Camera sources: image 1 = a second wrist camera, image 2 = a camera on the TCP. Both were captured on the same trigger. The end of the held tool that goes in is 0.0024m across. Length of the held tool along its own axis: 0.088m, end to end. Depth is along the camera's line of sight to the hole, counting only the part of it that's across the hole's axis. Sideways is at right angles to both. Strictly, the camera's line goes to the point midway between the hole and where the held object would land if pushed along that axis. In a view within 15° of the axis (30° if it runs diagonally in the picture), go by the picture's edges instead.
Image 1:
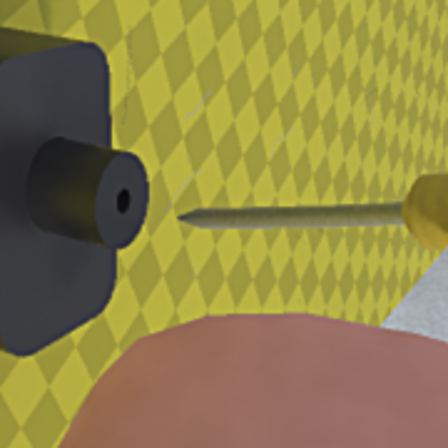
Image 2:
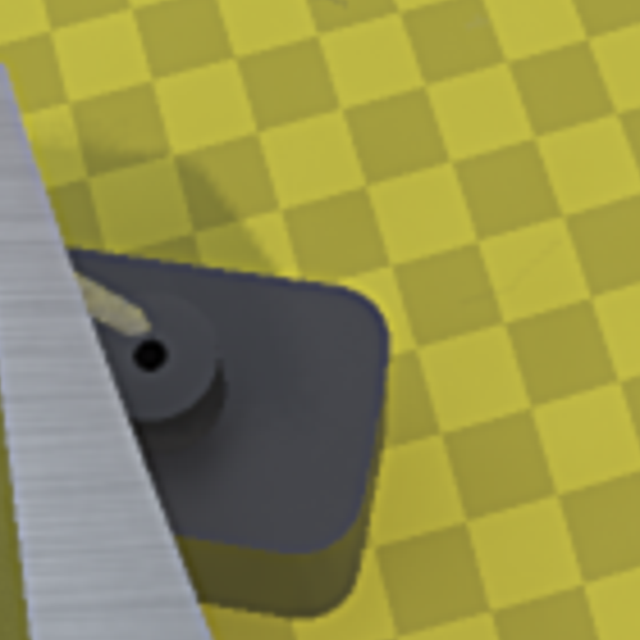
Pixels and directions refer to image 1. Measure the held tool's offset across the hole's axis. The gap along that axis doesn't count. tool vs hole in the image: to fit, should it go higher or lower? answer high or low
high
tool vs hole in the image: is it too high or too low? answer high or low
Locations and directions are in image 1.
low
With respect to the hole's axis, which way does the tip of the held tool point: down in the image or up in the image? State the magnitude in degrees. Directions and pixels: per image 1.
Down, 8°
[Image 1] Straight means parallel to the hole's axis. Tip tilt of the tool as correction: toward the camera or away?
As correction, the tip should be tilted 15° toward the camera.
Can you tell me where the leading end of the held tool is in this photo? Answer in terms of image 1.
(177, 218)
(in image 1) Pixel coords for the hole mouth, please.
(123, 201)
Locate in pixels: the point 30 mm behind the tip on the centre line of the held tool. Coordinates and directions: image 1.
(397, 213)
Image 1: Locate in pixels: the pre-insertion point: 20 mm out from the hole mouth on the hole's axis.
(273, 231)
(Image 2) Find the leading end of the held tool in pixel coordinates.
(146, 329)
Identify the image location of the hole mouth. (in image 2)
(150, 355)
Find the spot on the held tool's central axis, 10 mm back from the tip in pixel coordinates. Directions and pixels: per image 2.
(102, 304)
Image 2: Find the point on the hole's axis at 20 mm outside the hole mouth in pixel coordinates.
(126, 269)
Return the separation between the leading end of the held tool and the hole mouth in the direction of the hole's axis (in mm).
8 mm
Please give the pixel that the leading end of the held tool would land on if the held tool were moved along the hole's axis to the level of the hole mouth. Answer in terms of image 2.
(155, 360)
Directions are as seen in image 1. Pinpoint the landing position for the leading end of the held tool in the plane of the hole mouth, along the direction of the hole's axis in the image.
(121, 205)
